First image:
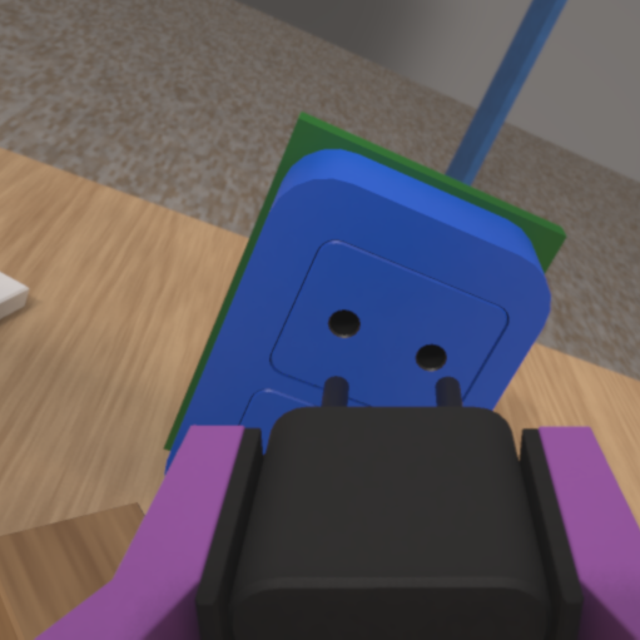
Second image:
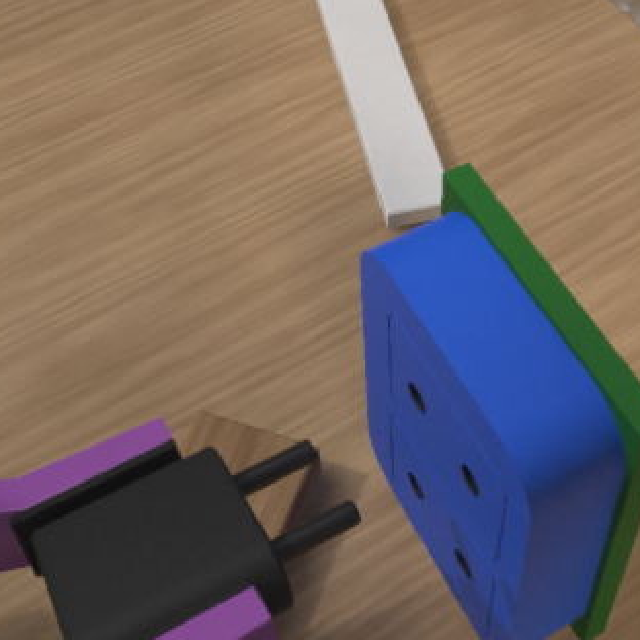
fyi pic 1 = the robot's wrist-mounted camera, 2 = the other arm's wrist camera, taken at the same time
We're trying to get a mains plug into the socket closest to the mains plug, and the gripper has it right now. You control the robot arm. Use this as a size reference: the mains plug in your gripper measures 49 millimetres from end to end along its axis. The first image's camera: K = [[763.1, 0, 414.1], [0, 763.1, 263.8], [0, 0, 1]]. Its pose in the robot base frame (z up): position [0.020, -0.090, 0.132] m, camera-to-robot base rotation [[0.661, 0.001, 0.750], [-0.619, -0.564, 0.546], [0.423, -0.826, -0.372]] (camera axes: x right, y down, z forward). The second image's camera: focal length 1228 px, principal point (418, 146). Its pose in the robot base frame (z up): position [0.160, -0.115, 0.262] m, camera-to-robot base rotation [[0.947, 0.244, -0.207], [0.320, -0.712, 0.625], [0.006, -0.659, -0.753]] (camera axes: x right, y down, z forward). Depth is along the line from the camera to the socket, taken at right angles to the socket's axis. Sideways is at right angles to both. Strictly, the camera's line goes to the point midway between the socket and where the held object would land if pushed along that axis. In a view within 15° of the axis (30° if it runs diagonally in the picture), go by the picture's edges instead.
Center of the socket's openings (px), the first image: (388, 341)
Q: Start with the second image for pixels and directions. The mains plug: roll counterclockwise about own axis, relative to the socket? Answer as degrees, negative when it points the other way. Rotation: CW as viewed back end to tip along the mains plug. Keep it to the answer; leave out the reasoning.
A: 24
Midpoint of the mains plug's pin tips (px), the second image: (333, 478)
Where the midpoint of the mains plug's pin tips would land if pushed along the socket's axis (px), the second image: (440, 423)
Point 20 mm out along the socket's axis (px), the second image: (344, 489)
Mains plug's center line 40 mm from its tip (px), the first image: (391, 566)
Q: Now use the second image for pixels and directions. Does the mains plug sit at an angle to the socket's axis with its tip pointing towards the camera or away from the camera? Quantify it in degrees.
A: 0 degrees
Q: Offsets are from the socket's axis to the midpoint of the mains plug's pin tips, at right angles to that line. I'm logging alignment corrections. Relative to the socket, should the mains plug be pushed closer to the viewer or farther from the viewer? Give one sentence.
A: It should be pushed farther from the viewer.
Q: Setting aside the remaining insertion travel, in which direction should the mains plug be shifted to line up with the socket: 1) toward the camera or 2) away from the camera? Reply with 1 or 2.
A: 2
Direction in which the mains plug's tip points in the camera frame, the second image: [0.87, -0.37, 0.33]
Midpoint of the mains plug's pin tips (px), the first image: (392, 385)
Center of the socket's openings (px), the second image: (442, 438)
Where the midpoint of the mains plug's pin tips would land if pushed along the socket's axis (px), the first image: (392, 323)
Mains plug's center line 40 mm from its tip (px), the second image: (114, 591)
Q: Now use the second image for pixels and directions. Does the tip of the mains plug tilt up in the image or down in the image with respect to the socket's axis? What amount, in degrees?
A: 0 degrees
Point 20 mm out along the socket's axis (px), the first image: (387, 399)
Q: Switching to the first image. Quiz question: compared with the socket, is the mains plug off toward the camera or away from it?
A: Toward it
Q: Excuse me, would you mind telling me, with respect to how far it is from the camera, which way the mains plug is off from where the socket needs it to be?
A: Too near the camera
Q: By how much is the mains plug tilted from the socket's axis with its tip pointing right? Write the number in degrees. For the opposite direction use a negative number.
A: 0
